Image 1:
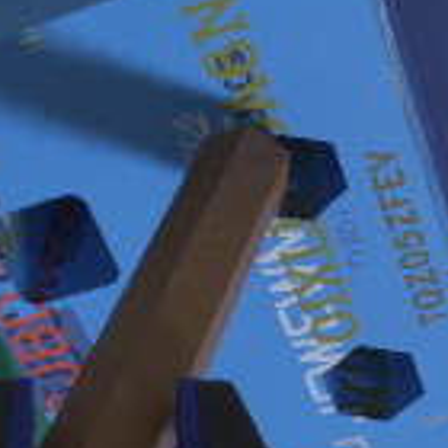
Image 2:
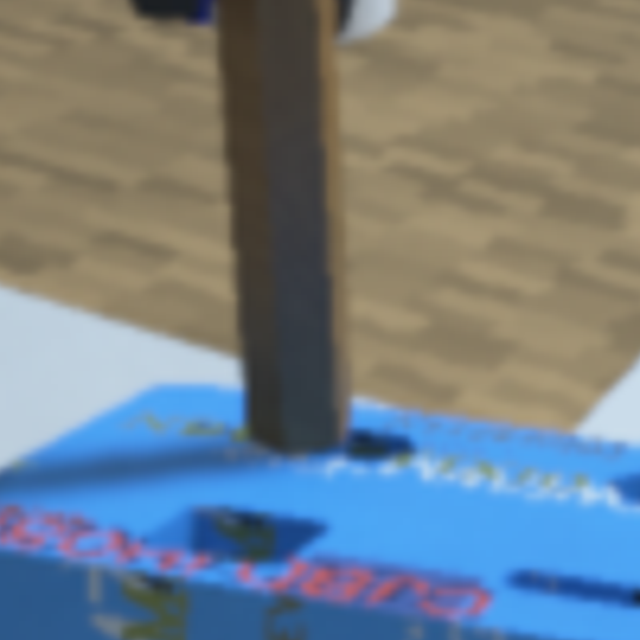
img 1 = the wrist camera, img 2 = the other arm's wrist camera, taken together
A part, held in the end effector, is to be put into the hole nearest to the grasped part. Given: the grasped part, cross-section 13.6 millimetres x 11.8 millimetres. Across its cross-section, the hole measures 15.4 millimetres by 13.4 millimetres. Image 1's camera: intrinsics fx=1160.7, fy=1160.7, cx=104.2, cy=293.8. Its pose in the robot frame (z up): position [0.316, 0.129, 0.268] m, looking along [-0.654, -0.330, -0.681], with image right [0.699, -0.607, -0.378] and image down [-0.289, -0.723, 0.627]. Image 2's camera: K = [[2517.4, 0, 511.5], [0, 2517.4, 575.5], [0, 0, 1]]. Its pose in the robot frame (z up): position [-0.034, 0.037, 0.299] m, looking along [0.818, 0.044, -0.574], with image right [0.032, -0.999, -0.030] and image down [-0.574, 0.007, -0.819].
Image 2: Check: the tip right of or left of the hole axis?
Left

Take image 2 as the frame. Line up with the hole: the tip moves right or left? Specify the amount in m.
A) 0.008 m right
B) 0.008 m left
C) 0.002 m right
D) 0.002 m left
A

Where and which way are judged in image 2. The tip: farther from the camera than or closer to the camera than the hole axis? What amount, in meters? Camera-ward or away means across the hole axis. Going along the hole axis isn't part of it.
Closer, 0.003 m

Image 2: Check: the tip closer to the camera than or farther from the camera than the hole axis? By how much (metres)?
Closer, 0.003 m

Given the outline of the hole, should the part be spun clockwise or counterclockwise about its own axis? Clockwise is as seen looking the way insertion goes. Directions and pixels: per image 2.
Counterclockwise

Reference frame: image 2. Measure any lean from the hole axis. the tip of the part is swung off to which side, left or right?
right

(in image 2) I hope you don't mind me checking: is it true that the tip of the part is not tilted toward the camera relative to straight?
Yes

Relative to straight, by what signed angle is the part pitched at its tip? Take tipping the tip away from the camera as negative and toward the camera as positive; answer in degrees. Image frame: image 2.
-16°
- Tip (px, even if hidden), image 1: (248, 159)
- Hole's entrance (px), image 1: (295, 179)
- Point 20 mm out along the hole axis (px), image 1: (296, 255)
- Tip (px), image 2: (300, 434)
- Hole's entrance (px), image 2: (360, 444)
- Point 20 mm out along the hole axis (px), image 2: (366, 287)
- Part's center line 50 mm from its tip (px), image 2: (277, 54)
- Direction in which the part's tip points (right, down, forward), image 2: [0.00, 0.82, 0.57]
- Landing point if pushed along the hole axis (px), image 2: (299, 448)
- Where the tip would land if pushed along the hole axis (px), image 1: (248, 153)

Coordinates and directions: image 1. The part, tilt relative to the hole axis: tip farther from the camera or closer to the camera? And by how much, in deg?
Closer, 7°

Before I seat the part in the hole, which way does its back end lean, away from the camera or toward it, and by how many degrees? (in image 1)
Away from the camera, by 7 degrees.
